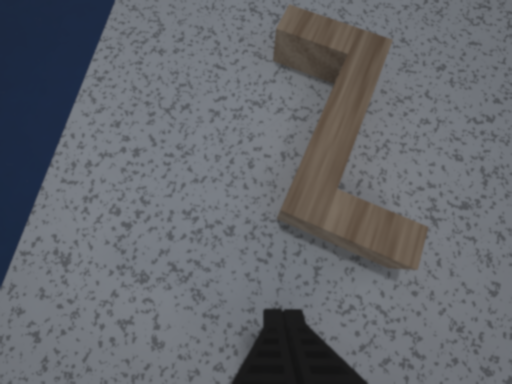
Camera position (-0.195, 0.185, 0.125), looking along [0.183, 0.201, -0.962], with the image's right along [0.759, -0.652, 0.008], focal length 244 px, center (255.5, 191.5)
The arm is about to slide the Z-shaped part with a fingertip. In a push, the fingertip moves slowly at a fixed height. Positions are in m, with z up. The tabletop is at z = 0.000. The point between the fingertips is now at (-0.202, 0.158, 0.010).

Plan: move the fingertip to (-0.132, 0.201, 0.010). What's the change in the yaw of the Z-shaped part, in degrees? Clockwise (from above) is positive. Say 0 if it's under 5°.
0
